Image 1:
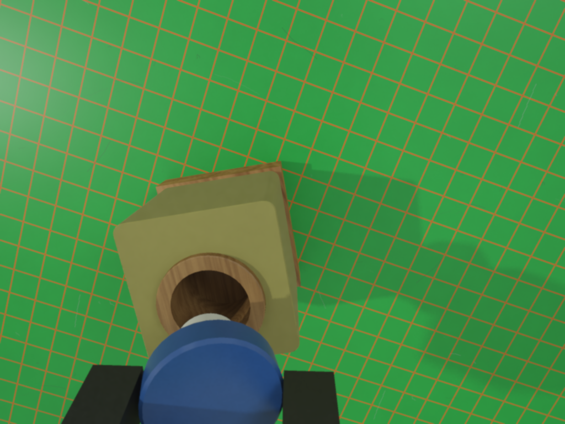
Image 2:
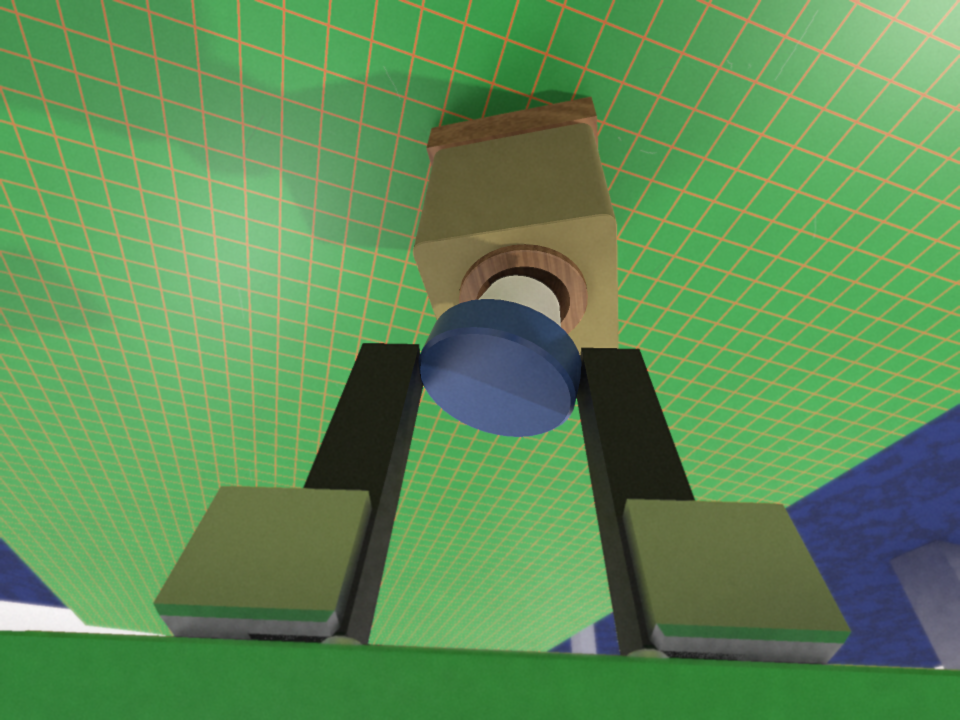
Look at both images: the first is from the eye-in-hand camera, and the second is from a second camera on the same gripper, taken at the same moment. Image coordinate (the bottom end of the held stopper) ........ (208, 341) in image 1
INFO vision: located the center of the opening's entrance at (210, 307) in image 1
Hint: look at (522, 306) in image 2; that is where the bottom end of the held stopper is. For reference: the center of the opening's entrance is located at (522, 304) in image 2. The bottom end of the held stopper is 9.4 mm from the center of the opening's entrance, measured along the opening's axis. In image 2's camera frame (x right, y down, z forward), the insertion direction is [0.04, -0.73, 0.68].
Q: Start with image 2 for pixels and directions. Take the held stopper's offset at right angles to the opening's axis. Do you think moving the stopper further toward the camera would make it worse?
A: Yes

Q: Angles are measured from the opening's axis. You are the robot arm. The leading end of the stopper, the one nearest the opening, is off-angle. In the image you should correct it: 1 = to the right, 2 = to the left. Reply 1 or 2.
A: 2
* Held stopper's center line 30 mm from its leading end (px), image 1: (214, 404)
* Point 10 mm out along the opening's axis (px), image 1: (204, 322)
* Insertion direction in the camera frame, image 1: [0.01, -0.27, 0.96]
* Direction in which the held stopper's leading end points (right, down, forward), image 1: [-0.22, -0.25, 0.94]
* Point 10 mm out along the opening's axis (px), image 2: (523, 327)
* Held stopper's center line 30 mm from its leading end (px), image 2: (493, 389)
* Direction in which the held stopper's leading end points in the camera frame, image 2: [0.27, -0.72, 0.64]
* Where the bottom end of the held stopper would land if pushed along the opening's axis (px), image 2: (521, 284)
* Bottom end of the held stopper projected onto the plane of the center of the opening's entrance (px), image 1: (212, 326)
